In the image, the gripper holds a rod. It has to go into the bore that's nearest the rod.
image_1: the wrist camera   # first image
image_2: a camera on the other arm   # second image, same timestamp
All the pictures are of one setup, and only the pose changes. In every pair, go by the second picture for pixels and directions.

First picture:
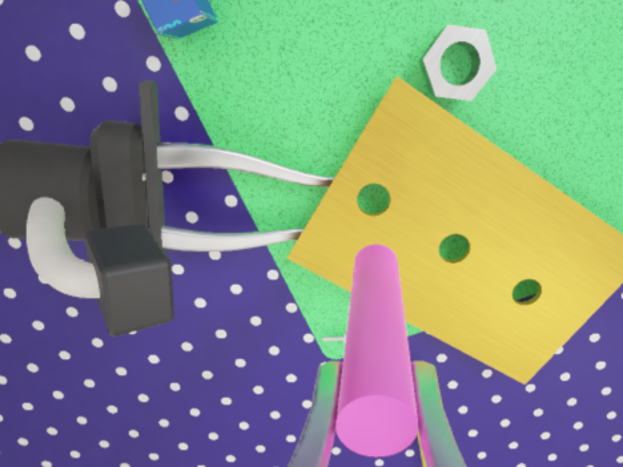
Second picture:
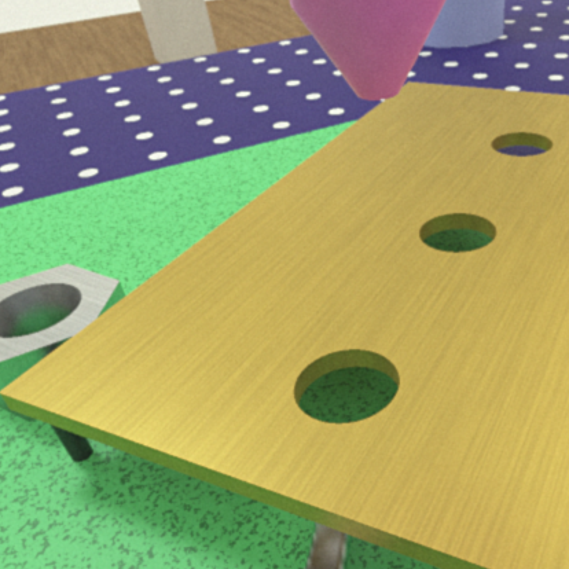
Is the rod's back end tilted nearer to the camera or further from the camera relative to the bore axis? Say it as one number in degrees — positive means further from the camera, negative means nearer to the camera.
-2
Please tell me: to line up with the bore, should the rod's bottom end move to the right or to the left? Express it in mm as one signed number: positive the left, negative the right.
+12.3

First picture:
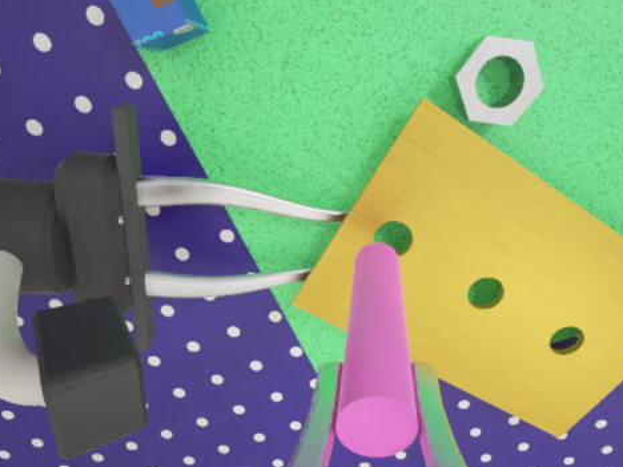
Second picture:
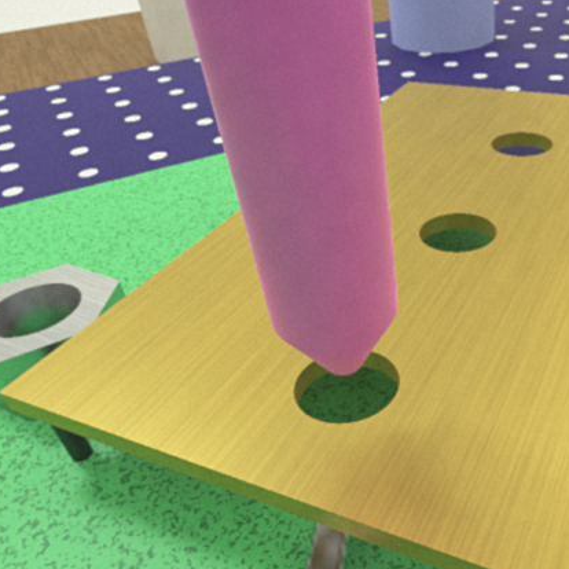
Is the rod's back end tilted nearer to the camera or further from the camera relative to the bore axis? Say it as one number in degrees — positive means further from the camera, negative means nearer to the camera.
-2
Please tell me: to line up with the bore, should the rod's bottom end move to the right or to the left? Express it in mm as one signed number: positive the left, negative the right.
+0.3
